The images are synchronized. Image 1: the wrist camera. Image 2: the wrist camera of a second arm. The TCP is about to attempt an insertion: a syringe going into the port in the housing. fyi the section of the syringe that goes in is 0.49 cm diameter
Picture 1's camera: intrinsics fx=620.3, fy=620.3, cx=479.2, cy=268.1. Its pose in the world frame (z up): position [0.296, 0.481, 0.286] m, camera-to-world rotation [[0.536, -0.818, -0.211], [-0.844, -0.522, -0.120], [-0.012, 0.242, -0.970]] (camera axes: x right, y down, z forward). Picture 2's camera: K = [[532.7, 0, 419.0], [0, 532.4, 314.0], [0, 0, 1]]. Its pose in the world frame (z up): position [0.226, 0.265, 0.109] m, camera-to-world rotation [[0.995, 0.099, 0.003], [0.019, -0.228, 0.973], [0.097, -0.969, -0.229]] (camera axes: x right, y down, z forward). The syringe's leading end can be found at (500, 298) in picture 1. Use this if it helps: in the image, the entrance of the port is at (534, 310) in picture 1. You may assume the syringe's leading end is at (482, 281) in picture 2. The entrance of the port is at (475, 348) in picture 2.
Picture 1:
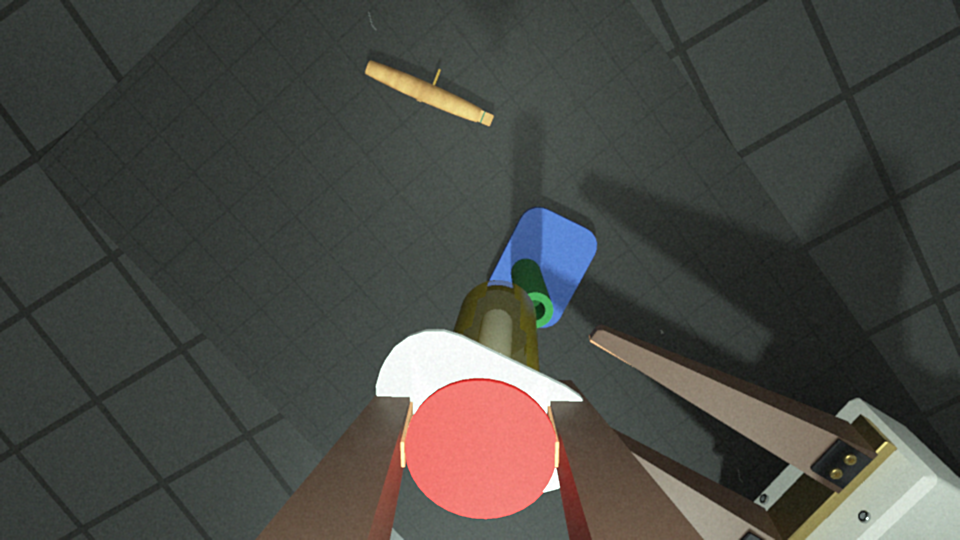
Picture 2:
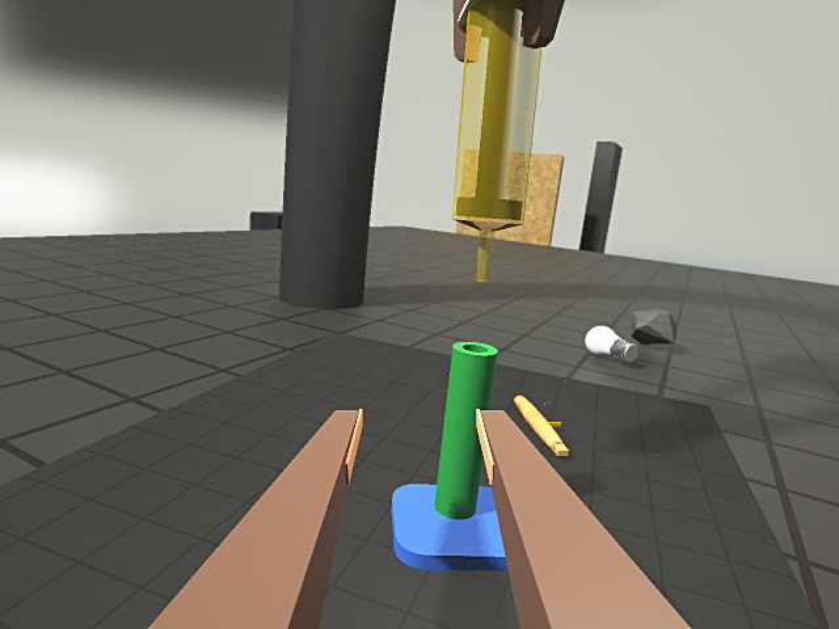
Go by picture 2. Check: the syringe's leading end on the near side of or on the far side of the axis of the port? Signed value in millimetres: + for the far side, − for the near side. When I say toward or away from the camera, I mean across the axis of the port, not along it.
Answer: 17.0
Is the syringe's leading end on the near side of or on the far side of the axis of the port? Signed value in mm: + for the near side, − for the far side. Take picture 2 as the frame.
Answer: -17.0
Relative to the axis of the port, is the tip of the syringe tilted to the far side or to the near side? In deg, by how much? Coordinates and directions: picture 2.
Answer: Near side, 3°
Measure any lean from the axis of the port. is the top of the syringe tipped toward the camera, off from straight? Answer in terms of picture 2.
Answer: no
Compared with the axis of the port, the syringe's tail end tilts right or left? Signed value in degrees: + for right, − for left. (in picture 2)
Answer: -2
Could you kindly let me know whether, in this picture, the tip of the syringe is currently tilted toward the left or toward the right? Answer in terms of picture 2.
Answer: The tip is tilted toward the right.
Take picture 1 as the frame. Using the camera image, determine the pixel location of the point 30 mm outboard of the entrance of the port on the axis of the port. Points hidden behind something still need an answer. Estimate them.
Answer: (541, 338)
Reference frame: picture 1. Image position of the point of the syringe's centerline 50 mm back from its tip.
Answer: (493, 352)
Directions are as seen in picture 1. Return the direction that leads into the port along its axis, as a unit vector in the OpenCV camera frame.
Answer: [0.01, -0.24, 0.97]
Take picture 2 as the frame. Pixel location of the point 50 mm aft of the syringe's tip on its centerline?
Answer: (496, 127)
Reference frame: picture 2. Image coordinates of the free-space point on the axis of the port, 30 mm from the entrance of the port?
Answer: (487, 254)
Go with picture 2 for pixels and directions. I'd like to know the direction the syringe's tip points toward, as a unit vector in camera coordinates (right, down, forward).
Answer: [-0.07, 0.98, 0.18]
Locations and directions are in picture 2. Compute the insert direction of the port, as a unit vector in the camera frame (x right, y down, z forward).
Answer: [-0.10, 0.97, 0.23]
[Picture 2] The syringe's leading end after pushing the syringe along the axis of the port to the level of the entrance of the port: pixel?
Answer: (475, 334)
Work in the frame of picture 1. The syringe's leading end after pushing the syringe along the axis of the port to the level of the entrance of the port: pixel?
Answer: (499, 284)
